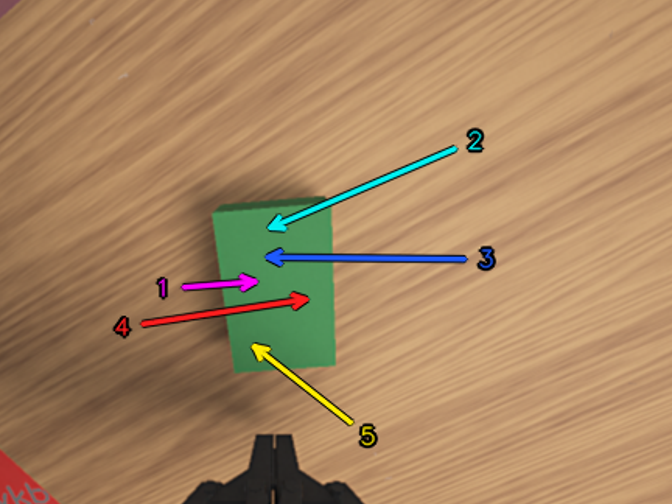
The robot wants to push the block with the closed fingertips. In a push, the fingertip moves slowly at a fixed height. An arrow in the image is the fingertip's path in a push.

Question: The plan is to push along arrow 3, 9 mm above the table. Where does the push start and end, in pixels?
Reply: From (464, 259) to (268, 257)

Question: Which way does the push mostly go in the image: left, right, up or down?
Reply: left

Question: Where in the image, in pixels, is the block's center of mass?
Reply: (278, 285)

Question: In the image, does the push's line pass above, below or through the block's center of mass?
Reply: Above it

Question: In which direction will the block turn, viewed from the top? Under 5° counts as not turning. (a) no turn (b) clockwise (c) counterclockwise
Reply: c
